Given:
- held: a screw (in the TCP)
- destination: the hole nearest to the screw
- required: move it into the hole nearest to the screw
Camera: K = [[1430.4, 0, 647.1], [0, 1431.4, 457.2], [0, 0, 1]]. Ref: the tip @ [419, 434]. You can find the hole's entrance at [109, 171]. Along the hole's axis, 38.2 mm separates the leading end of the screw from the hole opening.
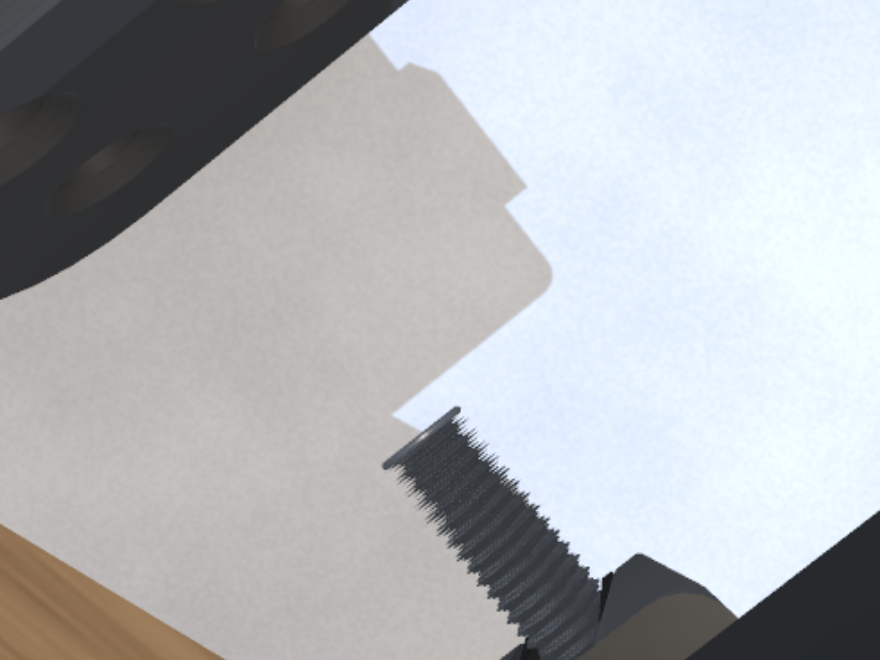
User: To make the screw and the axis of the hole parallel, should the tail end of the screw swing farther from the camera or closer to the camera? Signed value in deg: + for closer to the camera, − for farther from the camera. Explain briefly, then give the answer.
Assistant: Tip at [419, 434]
20 mm back along its center line: [546, 592]
If it were straight, that would be at [546, 592]
The difference has a component of 0.0 px farther from the camera
At about 1.4 px/mm, that's 0.0 / 1.4 = 0.0 mm
Its tail end leans asin(0.0 / 20) = 0° that way
=> 0

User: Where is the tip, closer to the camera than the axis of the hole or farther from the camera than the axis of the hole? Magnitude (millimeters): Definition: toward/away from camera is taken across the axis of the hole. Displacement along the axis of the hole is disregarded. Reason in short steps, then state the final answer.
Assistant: Tip at [419, 434], hole at [109, 171]
Gap along the axis ≈ 38.2 mm
Pushed straight in, it lands at [165, 119]
Its miss has a component of 8.9 px closer to the camera
Scale that way ≈ 2.91 px/mm
Offset = 8.9 / 2.91 = 3.1 mm
=> 3.1 mm closer

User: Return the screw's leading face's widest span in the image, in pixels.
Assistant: 98

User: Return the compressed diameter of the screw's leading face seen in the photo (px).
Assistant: 1

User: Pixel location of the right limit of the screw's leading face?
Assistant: [457, 404]
